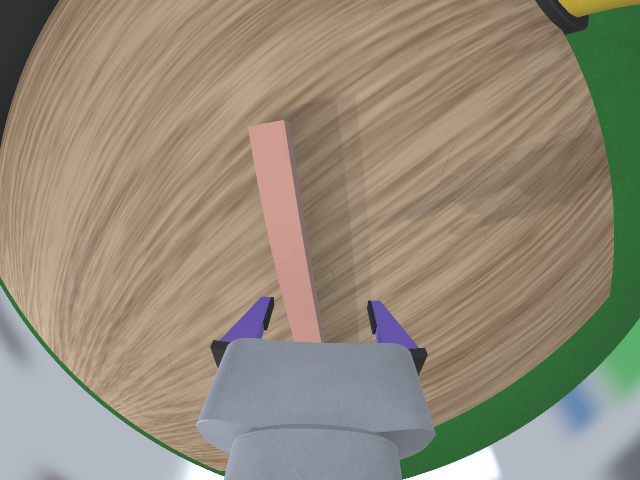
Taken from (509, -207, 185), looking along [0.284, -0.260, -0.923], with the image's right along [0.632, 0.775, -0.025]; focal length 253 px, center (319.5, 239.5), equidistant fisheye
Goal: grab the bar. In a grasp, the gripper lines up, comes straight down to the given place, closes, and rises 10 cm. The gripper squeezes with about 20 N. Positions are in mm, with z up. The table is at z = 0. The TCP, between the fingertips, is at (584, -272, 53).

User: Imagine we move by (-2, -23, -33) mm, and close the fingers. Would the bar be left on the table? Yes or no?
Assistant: No

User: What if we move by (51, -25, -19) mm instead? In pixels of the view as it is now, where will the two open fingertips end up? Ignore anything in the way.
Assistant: (299, 340) and (372, 341)

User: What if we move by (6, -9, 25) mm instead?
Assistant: (264, 338) and (366, 342)

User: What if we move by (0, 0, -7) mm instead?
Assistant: (275, 295) and (366, 298)

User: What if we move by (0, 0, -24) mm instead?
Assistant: (280, 281) and (362, 284)
